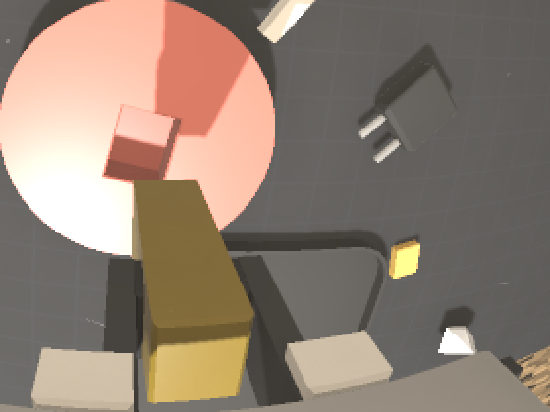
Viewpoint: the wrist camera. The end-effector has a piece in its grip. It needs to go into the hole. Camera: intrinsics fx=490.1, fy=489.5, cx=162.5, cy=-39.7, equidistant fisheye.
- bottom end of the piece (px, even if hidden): [163, 215]
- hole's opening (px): [142, 148]
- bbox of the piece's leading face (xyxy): [134, 181, 193, 247]
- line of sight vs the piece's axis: 31°
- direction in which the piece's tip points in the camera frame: [-0.11, -0.01, 0.99]
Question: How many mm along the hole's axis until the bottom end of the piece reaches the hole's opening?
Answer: Hard to tell at this size: probably 31 to 55 mm. A closer look would help.
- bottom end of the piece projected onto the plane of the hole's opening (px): [156, 167]
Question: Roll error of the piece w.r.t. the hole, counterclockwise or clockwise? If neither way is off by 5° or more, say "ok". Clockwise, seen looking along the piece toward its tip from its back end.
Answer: counterclockwise
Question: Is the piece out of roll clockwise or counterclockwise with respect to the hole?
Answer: counterclockwise
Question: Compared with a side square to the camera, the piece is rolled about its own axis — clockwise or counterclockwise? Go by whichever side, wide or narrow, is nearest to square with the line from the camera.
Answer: clockwise
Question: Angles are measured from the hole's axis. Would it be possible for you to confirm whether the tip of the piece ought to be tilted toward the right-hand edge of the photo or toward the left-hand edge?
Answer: It ought to be tilted toward the right-hand edge.
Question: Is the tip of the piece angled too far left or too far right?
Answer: Too far left
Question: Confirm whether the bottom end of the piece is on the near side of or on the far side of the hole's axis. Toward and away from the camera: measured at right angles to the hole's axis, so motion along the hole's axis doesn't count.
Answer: far side
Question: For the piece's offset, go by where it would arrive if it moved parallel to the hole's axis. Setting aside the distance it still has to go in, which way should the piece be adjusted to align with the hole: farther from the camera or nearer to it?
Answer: Nearer
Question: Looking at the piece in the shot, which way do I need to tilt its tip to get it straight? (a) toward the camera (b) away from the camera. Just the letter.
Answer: b
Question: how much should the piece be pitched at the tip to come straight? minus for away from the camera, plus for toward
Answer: -3°
